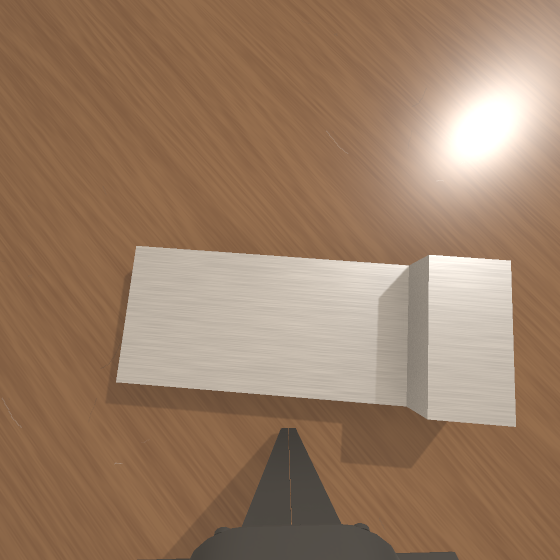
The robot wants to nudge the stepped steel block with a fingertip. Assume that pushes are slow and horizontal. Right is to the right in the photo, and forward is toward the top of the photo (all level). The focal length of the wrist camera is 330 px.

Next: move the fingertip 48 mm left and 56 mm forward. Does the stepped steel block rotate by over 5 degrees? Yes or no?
Yes
